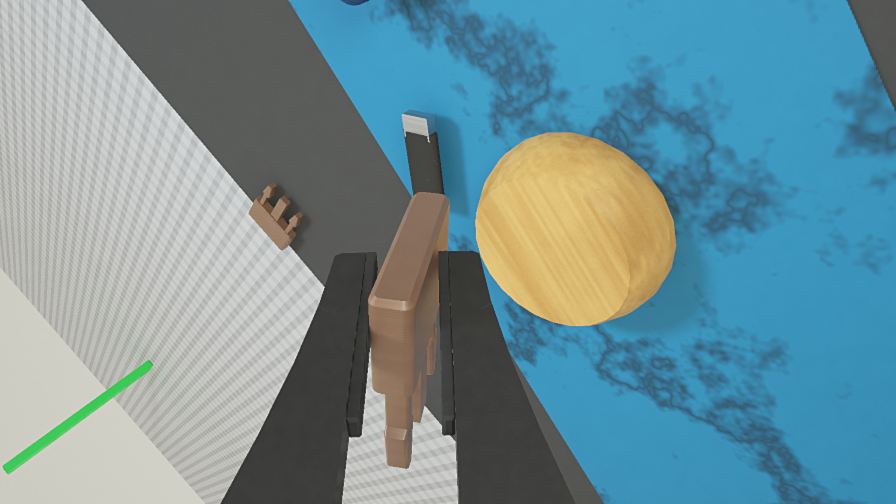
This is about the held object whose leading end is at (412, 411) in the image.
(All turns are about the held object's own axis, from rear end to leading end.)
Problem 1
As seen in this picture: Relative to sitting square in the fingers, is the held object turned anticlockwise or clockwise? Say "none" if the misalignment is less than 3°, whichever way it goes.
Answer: Clockwise
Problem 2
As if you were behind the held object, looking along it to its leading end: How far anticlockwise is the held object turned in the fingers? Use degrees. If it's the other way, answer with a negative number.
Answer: -11
